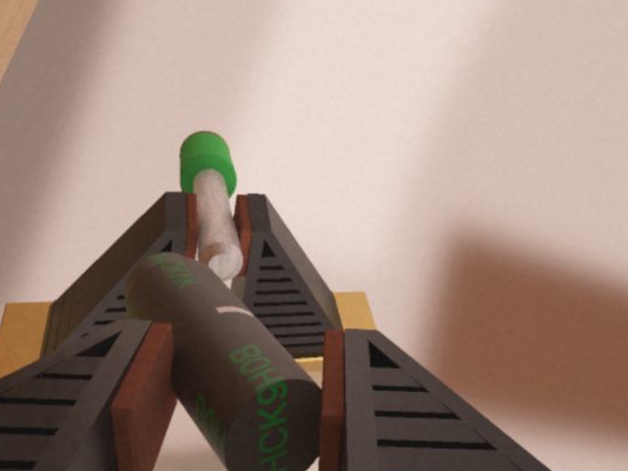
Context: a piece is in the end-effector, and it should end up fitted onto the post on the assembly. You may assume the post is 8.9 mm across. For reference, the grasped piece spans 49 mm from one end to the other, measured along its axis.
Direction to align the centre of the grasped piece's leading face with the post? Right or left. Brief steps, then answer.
Leading end at (162, 287), post at (221, 266)
Gap along the axis ≈ 9.8 mm
Pushed straight on, it lands at (164, 264)
Its miss has a component of 56.6 px left
Scale that way ≈ 5.29 px/mm
Offset = 56.6 / 5.29 = 10.7 mm
Answer: Right
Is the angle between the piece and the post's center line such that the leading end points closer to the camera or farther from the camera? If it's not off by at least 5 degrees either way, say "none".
Farther
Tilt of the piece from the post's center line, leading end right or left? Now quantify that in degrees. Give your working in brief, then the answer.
Leading end at (162, 287)
30 mm back along its center line: (220, 359)
If it were straight, that would be at (155, 393)
The difference has a component of 66.4 px right
At about 7.94 px/mm, that's 66.4 / 7.94 = 8.4 mm
Its tail end leans asin(8.4 / 30) = 16° that way, so its leading end points left
Answer: Left, 16 degrees
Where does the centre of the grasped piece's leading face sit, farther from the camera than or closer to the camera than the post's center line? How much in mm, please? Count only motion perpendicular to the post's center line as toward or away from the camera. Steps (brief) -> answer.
Leading end at (162, 287), post at (221, 266)
Gap along the axis ≈ 9.8 mm
Pushed straight on, it lands at (164, 264)
Its miss has a component of 6.1 px closer to the camera
Scale that way ≈ 4.67 px/mm
Offset = 6.1 / 4.67 = 1.3 mm
Answer: Closer, 1.3 mm
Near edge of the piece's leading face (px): (160, 252)
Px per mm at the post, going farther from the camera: 4.6
